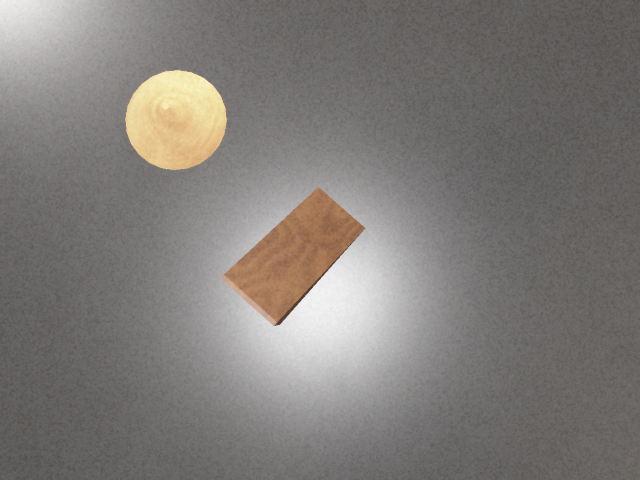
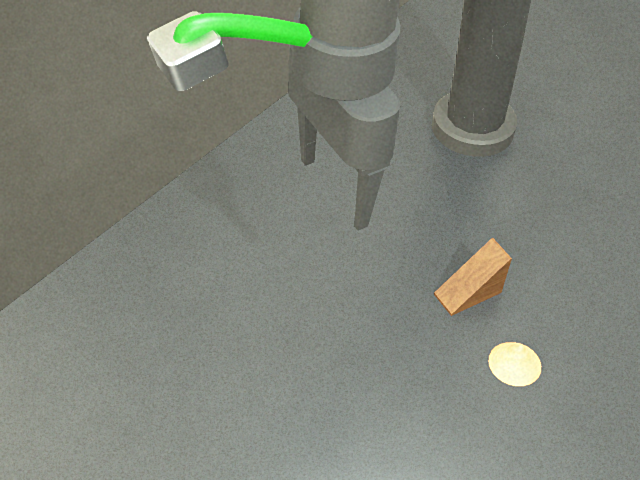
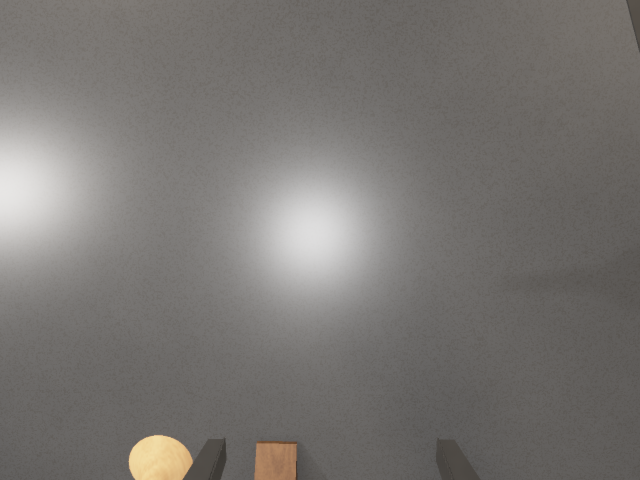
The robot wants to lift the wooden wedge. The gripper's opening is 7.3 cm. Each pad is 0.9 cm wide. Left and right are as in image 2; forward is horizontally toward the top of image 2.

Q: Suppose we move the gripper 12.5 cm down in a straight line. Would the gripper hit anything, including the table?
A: No.
